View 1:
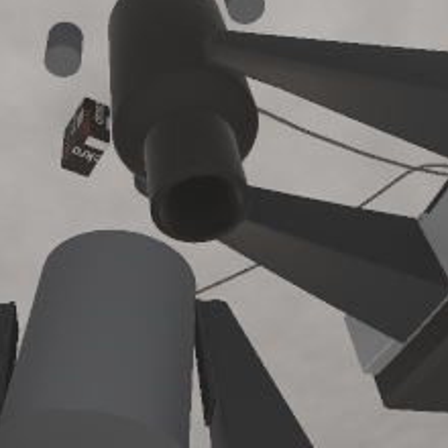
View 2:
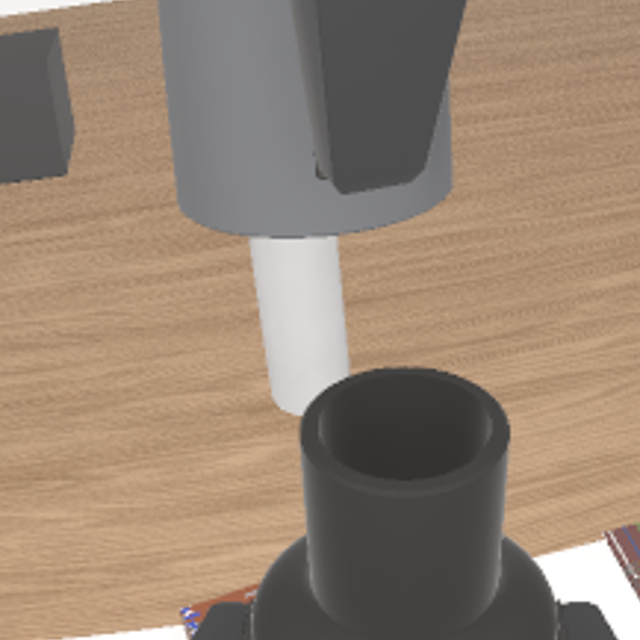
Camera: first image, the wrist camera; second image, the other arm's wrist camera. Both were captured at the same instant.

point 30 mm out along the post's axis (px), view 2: (404, 65)
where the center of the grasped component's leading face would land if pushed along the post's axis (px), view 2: (321, 341)
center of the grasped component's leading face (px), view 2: (315, 191)
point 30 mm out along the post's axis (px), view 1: (227, 348)
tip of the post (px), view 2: (404, 423)
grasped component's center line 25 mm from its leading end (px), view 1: (96, 421)
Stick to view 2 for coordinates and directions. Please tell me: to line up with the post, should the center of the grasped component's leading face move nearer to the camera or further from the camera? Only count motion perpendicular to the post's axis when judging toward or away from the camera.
nearer
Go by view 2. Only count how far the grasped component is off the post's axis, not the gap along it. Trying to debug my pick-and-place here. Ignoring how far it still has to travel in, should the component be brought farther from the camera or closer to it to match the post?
Closer
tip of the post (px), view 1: (201, 207)
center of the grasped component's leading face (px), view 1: (118, 284)
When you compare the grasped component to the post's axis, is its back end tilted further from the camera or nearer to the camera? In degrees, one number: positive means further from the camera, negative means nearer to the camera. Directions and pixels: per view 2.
7
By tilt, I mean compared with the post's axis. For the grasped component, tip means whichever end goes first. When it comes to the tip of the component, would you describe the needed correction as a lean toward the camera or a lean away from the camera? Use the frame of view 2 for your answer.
Away
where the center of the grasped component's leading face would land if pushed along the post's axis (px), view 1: (116, 219)
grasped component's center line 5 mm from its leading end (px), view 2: (310, 133)
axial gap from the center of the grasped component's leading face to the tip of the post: 15.0 mm
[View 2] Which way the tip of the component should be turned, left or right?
It should be turned to the left.
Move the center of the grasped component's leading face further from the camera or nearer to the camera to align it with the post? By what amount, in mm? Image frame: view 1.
nearer, 0.4 mm
